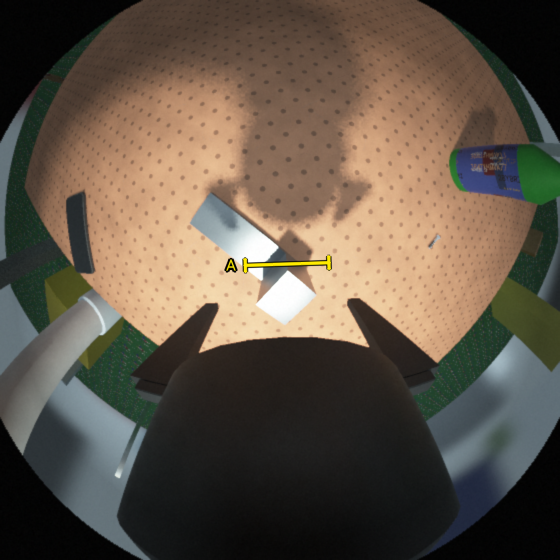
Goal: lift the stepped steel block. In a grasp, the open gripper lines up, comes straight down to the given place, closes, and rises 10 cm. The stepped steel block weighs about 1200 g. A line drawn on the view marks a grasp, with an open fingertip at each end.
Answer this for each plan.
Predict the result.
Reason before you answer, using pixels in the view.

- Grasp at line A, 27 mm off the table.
Open fingertips: (245, 265) and (328, 262)
Way in: clear.
The fingers overlap it by 41 mm from their tips.
They meet a corner or a slope.
That's too steep for friction to hold.
Answer: It slips out as the fingers close.
